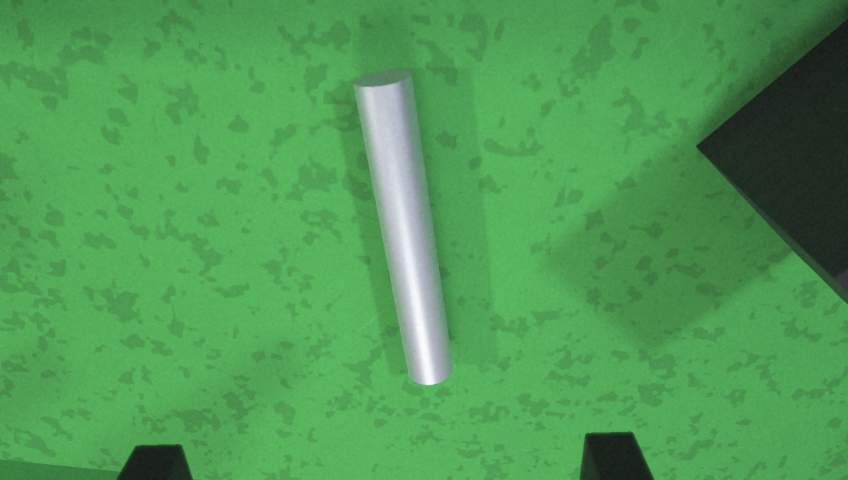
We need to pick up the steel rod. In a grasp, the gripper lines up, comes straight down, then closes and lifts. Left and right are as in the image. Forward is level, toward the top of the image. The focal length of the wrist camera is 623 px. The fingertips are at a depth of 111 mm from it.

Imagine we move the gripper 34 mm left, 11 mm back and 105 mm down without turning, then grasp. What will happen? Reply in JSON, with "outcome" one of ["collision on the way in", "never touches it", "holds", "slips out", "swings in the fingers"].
{"outcome": "collision on the way in"}

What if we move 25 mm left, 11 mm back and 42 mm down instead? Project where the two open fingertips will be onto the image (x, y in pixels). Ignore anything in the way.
(153, 368) and (435, 360)

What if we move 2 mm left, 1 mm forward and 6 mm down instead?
(192, 449) and (564, 439)

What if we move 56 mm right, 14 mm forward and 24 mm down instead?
(495, 335) and (842, 324)
